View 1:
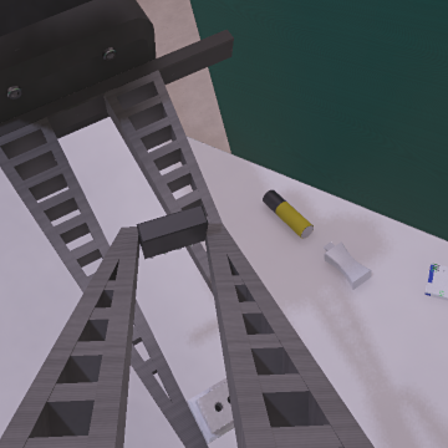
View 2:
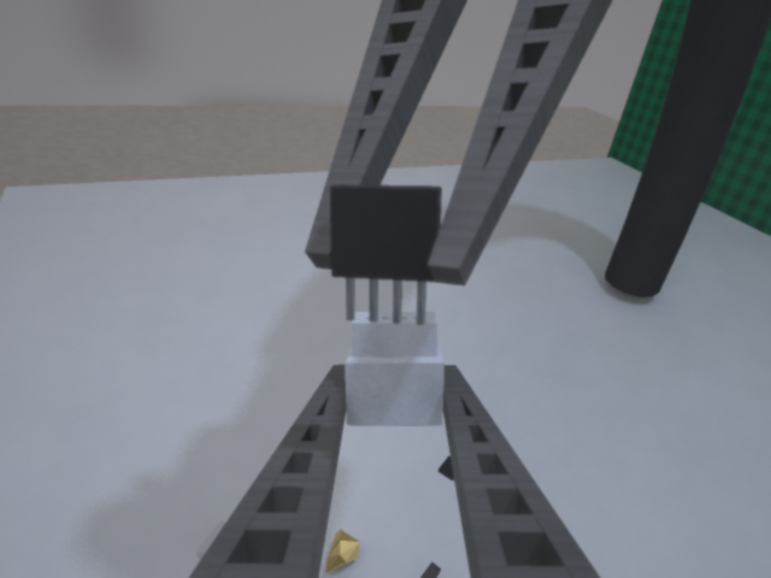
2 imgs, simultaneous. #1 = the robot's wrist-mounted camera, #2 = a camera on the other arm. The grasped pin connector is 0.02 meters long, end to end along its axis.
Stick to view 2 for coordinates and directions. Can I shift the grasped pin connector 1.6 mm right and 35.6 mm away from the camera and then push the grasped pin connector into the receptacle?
Not yet. Swing the grasped pin connector's back end 3.2° towards the camera, pivoting on its leading end. Twist it 10.3° counterclockwise, as seen from its back end. Then make that move, and push it straight in.
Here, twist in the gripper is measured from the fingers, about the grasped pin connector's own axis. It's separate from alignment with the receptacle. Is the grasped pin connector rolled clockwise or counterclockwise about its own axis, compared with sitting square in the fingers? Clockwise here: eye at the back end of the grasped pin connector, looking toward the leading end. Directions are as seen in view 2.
counterclockwise
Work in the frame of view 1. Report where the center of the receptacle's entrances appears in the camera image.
(237, 395)
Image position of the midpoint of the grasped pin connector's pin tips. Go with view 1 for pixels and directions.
(172, 249)
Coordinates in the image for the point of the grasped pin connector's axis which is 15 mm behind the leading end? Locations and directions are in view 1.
(172, 230)
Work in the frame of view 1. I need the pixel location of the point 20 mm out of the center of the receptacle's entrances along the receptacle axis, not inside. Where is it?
(246, 384)
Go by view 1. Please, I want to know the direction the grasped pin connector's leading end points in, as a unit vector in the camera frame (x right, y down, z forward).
[-0.01, 0.46, 0.89]
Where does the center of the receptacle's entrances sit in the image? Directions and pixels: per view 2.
(394, 317)
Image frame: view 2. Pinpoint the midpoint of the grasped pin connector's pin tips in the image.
(385, 321)
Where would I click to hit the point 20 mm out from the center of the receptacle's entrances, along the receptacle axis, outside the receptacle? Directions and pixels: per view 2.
(394, 226)
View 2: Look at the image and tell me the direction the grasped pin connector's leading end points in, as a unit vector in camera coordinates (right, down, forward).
[-0.01, 0.98, 0.22]
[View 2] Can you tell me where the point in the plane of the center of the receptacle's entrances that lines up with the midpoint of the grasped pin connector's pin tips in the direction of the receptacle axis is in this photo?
(385, 393)
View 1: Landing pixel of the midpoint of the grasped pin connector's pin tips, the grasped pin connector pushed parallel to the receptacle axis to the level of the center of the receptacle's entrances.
(172, 264)
